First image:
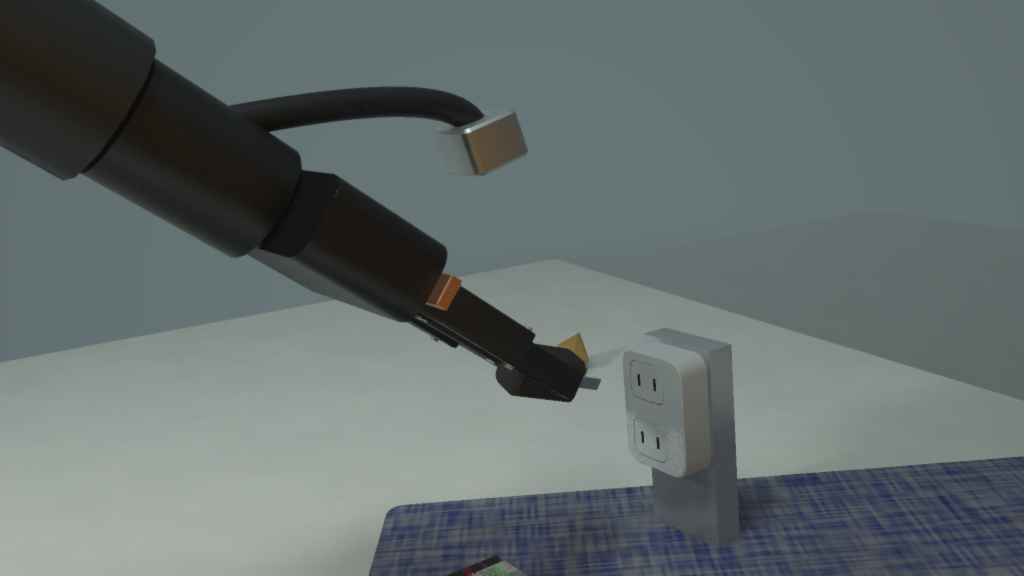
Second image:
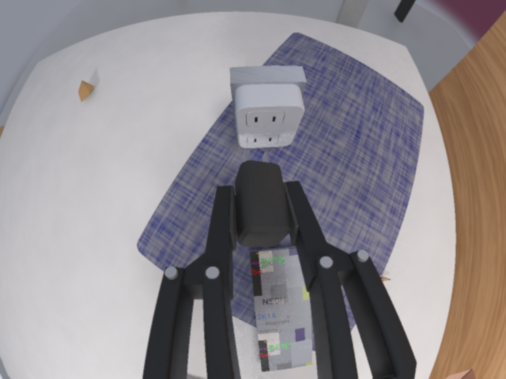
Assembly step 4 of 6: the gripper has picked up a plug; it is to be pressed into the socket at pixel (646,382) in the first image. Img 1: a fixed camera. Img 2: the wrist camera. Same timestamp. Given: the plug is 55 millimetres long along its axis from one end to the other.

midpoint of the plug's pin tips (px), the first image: (592, 378)
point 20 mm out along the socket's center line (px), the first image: (618, 391)
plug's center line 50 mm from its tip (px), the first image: (517, 368)
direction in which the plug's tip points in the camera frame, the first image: [0.80, 0.15, 0.58]
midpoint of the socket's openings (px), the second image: (265, 119)
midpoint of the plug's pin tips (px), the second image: (254, 153)
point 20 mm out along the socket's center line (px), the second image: (267, 144)
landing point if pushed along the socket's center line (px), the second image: (251, 114)
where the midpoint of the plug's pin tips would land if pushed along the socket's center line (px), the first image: (634, 365)

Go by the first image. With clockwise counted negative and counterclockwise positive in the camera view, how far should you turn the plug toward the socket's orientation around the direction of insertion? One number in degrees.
+16°

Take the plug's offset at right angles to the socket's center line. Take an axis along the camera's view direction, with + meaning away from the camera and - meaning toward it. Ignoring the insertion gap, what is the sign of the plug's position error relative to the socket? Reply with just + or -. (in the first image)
+

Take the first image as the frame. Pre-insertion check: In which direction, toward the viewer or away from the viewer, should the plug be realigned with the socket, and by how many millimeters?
Toward the viewer, 6 mm

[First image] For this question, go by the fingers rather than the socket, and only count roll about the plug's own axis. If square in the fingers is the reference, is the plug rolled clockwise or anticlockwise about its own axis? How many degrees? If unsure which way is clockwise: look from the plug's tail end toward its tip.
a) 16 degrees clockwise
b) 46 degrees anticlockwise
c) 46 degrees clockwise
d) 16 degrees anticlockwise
a

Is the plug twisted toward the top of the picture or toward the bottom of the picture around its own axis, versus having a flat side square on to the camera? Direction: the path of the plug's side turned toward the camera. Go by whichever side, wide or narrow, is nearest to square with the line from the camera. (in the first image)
down

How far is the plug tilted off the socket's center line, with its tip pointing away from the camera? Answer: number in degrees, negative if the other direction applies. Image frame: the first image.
9

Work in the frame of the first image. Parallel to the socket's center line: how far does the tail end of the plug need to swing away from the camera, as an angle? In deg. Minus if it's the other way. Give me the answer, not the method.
9

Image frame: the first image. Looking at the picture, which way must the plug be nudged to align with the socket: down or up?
Down

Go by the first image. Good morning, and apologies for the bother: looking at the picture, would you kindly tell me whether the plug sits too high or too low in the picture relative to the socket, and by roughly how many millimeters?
Too high, by 11 mm

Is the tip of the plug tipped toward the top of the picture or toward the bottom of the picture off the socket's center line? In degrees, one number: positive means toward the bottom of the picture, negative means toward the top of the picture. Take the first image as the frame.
19
